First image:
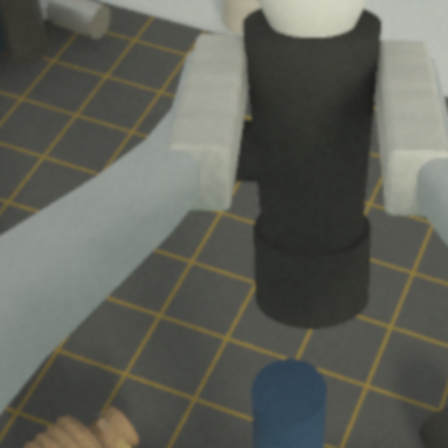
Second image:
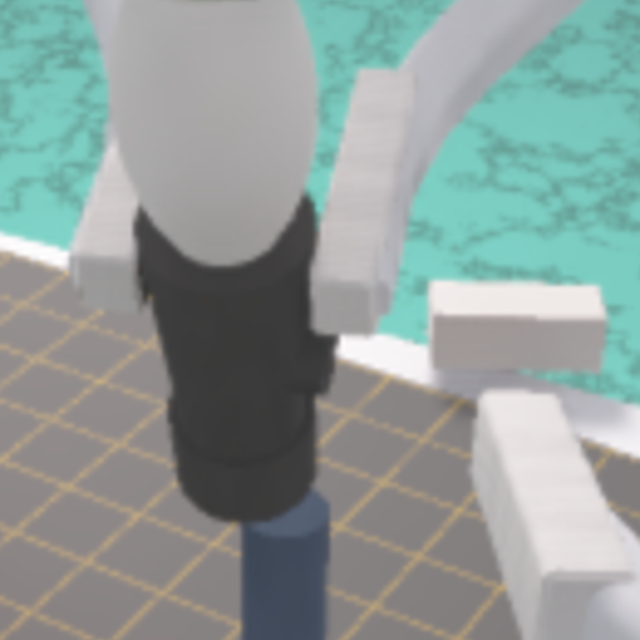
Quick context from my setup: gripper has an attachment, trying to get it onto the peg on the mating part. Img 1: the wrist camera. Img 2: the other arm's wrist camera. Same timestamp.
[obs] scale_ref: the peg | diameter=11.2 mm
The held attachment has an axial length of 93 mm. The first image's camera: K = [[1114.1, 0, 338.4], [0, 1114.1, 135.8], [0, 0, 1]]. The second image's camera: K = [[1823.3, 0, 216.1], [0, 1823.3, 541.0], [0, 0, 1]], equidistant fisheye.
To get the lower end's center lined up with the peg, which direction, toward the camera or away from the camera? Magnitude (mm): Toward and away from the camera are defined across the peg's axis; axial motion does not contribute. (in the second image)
away, 7.6 mm
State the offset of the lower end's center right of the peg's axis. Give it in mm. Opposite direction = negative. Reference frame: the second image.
-4.6
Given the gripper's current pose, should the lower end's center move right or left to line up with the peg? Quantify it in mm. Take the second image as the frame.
right, 4.6 mm
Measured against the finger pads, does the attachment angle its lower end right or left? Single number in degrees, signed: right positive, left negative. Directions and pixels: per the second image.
-1.5
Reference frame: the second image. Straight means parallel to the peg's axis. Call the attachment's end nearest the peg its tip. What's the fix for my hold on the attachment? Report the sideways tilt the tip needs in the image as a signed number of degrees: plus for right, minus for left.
-2.5°
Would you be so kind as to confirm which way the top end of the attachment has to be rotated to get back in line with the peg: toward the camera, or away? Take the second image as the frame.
Away
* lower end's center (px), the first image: (312, 297)
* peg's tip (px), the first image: (289, 390)
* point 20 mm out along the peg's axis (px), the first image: (290, 311)
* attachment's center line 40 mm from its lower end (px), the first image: (312, 38)
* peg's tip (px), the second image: (285, 509)
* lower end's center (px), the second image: (246, 465)
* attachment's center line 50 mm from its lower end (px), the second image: (220, 168)
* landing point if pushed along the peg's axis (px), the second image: (247, 547)
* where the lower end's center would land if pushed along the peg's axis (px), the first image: (310, 343)
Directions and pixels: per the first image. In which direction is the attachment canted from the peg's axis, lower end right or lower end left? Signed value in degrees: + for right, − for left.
1.4
